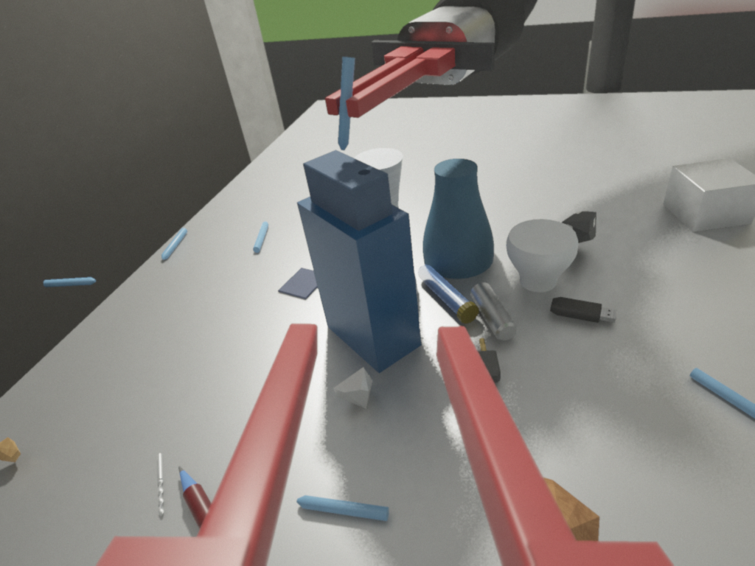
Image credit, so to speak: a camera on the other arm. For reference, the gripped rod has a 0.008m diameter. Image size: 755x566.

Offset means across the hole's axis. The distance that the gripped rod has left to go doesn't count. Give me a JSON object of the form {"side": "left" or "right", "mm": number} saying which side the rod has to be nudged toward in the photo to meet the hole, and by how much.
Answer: {"side": "right", "mm": 12.1}
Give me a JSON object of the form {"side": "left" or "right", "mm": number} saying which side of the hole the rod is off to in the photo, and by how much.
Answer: {"side": "left", "mm": 12.1}
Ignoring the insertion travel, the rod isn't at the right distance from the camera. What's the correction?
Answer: Bring it closer to the camera.
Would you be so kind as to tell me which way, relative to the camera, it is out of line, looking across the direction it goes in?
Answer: Away from the camera
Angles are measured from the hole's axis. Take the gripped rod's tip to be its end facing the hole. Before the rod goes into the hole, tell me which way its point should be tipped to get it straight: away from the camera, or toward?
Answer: Away
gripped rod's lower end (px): (342, 150)
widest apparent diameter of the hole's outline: 13 px
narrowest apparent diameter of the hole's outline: 5 px
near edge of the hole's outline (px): (364, 174)
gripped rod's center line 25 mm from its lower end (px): (345, 112)
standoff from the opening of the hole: 6.6 mm
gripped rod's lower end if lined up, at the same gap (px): (363, 163)
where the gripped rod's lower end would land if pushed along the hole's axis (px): (344, 159)
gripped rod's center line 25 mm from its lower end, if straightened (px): (336, 114)
